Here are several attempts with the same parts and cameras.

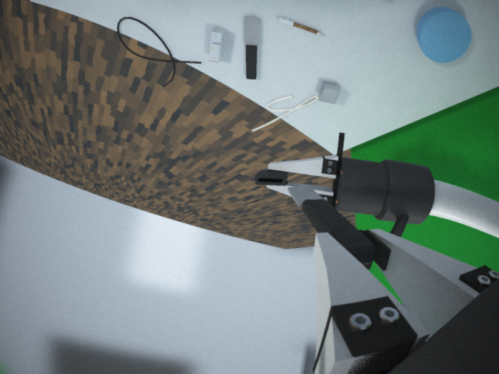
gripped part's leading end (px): x=298, y=187
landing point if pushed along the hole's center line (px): x=298, y=184

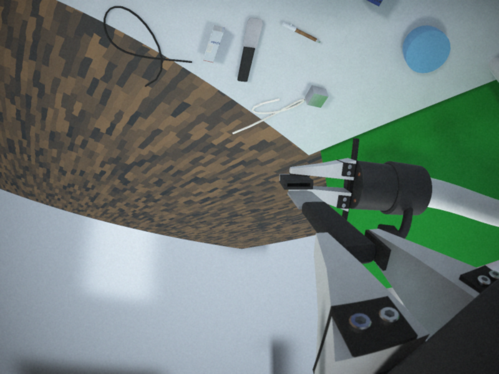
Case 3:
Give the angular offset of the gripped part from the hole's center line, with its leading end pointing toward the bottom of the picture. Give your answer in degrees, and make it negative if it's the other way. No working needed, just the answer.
2
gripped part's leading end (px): x=297, y=191
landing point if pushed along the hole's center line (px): x=293, y=186

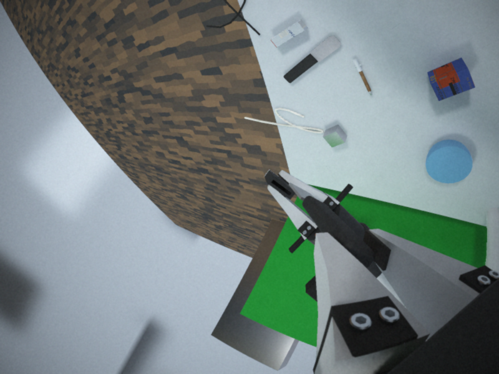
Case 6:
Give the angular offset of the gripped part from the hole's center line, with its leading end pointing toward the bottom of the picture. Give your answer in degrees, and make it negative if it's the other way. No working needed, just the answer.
0
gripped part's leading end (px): x=298, y=187
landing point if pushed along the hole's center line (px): x=293, y=182

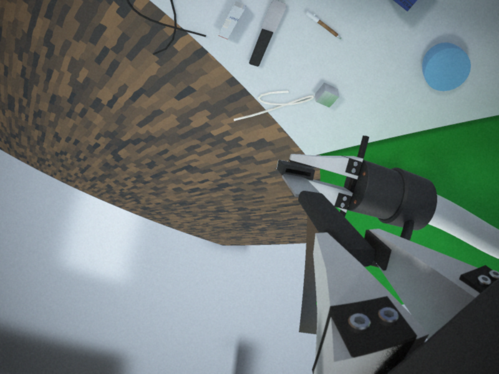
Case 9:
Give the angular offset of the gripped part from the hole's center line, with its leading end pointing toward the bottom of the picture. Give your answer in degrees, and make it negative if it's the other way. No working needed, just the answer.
-5
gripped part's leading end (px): x=292, y=175
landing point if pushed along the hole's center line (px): x=292, y=175

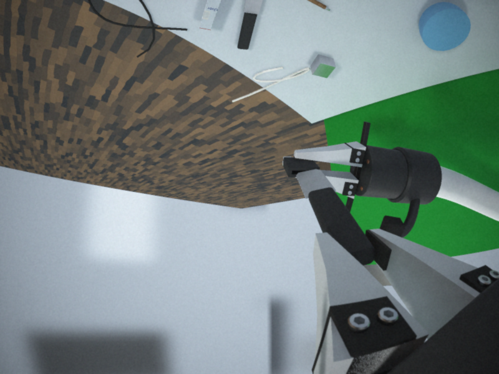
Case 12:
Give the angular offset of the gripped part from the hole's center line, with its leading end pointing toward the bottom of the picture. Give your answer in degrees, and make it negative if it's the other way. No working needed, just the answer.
2
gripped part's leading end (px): x=307, y=171
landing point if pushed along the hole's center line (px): x=305, y=168

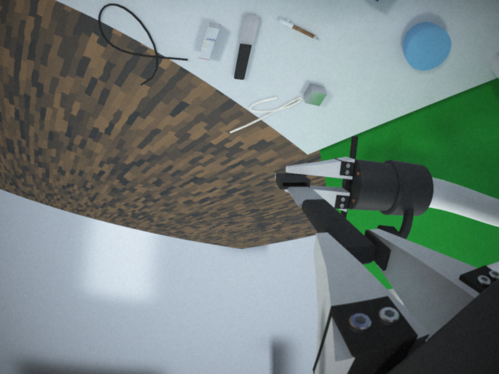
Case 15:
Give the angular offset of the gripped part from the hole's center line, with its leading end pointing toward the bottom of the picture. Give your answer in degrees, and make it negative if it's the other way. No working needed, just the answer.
0
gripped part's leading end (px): x=298, y=187
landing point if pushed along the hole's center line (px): x=295, y=184

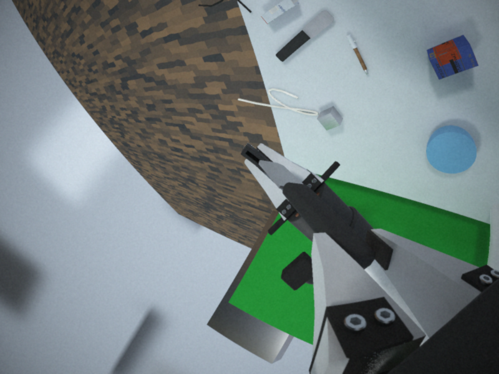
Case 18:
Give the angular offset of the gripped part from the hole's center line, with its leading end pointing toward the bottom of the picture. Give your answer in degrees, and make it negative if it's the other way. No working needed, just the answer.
-10
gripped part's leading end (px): x=268, y=161
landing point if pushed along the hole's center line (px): x=267, y=159

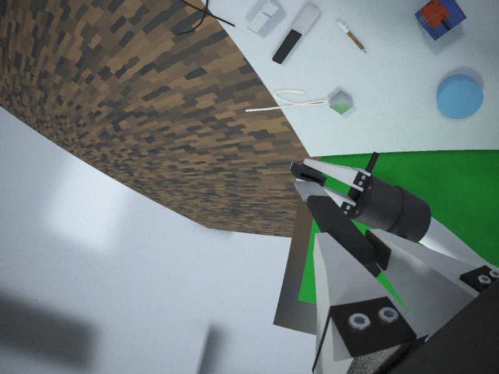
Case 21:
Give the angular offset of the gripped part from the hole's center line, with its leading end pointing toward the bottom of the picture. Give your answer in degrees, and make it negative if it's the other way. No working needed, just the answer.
1
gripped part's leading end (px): x=305, y=181
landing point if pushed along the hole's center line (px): x=302, y=178
